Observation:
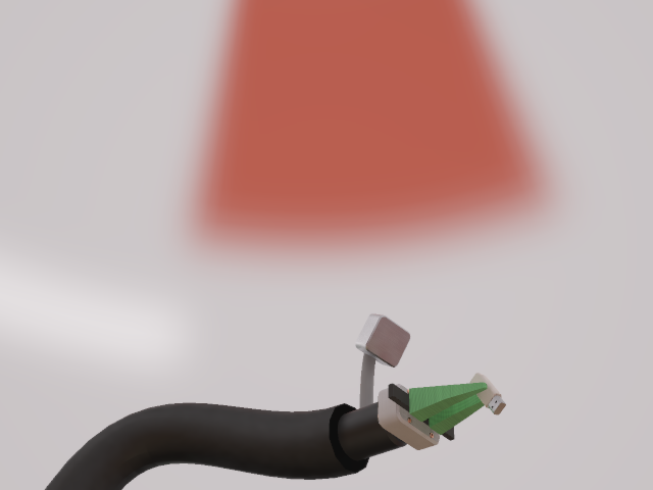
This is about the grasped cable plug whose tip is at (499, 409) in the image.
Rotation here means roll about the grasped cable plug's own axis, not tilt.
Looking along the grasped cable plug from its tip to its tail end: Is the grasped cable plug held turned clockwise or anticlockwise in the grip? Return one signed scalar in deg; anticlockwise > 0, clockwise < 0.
+16

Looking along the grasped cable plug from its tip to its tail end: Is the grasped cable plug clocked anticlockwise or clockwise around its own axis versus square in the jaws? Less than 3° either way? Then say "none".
Anticlockwise

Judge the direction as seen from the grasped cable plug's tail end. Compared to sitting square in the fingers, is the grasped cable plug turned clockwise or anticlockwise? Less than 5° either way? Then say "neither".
Clockwise
